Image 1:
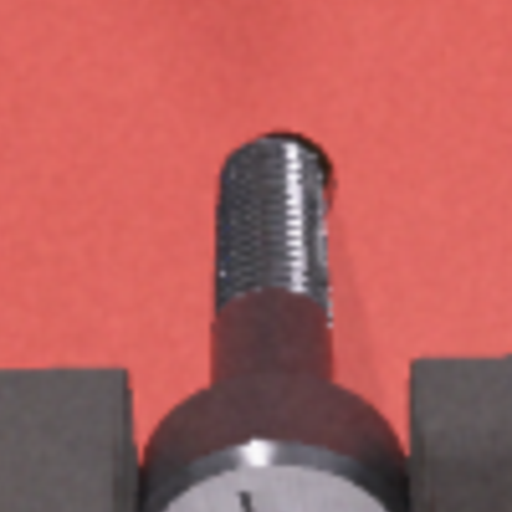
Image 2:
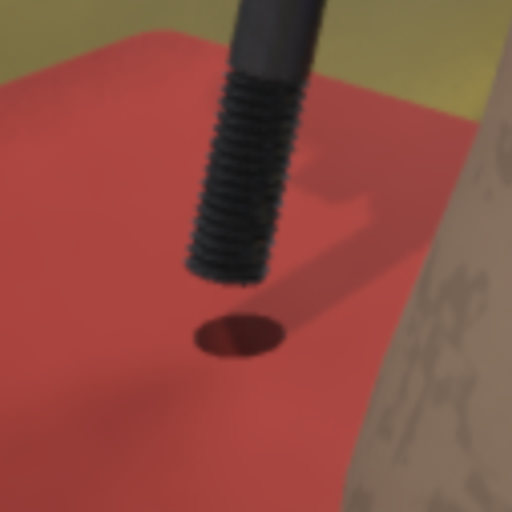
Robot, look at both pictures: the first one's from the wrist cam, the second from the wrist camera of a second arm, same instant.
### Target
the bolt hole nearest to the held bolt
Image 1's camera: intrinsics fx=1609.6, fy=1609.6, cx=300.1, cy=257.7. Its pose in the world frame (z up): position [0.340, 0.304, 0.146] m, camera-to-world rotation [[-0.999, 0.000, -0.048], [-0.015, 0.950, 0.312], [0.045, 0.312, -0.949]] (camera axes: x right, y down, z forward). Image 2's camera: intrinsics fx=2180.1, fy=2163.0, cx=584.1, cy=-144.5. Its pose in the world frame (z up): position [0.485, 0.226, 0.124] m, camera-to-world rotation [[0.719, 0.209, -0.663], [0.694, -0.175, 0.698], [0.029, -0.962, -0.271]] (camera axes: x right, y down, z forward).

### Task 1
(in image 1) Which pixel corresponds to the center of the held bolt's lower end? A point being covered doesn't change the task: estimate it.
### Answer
(269, 181)
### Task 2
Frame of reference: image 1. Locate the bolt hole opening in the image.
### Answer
(281, 184)
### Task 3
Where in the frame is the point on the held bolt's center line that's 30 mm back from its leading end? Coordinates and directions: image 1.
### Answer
(273, 441)
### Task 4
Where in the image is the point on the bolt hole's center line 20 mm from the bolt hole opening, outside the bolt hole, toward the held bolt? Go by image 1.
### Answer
(292, 264)
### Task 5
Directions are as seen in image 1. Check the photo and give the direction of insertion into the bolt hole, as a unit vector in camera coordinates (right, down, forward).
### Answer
[-0.05, -0.31, 0.95]
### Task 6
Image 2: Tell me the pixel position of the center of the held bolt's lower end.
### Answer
(225, 272)
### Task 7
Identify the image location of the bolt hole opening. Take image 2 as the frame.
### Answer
(239, 335)
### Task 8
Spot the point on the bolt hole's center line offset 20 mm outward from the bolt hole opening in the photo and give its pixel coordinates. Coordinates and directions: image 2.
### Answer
(236, 140)
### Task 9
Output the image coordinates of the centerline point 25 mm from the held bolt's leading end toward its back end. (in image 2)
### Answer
(280, 12)
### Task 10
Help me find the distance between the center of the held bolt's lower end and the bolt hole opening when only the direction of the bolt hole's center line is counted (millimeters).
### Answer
7.8 mm
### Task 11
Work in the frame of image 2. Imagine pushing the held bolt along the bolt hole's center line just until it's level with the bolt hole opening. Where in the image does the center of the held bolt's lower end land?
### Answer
(226, 348)
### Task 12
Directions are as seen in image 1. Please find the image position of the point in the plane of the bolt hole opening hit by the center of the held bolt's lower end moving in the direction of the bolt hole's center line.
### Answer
(267, 154)
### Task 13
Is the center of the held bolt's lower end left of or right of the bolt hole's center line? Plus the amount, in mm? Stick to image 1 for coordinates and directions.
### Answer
Left, 0.9 mm
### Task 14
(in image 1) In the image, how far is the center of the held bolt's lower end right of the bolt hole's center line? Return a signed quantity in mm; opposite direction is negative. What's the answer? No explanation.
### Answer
-0.9
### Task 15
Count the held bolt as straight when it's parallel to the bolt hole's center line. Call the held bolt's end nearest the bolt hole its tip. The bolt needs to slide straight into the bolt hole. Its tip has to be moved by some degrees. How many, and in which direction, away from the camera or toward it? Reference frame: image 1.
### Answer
15 degrees, away from the camera.
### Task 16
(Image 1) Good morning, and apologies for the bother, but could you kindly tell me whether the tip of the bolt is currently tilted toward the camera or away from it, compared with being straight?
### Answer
Toward
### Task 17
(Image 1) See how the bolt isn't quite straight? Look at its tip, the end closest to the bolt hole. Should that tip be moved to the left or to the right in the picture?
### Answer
Left
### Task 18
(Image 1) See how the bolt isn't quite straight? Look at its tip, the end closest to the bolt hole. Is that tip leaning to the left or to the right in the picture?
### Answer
Right
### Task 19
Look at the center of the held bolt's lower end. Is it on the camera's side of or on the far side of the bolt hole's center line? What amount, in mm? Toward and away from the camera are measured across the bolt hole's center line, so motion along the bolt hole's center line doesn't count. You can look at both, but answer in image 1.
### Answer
Camera's side, 2.6 mm
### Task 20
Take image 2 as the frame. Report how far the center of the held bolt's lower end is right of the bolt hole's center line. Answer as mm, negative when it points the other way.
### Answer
-1.2
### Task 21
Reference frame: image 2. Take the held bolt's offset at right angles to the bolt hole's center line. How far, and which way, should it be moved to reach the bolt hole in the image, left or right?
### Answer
1.2 mm right
